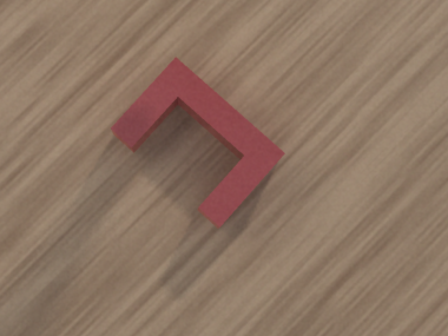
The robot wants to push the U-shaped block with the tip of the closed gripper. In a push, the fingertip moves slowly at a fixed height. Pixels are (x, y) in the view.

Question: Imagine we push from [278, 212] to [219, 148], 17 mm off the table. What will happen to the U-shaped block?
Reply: It slides along with almost no turn.
